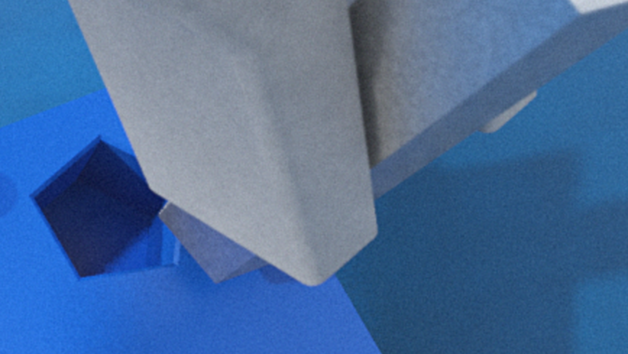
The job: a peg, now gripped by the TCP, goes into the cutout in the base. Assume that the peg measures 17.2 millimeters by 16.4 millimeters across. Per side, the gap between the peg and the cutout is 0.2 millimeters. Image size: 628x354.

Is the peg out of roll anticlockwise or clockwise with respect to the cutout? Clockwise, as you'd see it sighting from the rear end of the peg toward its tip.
Anticlockwise
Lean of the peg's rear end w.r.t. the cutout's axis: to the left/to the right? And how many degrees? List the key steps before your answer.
Tip at (232, 215)
50 mm back along its center line: (410, 57)
If it were straight, that would be at (410, 57)
The difference has a component of 0.0 px to the right
At about 10.93 px/mm, that's 0.0 / 10.93 = 0.0 mm
Its rear end leans asin(0.0 / 50) = 0° that way
Final answer: 0°
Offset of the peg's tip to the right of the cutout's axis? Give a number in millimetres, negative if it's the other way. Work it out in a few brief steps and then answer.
Tip at (232, 215), cutout at (116, 210)
Gap along the axis ≈ 4.6 mm
Pushed straight in, it lands at (221, 225)
Its miss has a component of 106.3 px to the right
Scale that way ≈ 8.25 px/mm
Offset = 106.3 / 8.25 = 12.9 mm
Final answer: 12.9
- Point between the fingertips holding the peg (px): (352, 135)
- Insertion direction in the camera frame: [-0.52, 0.29, 0.80]
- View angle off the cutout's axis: 20°
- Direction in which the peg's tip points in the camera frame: [-0.52, 0.29, 0.80]
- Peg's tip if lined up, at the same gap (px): (124, 199)
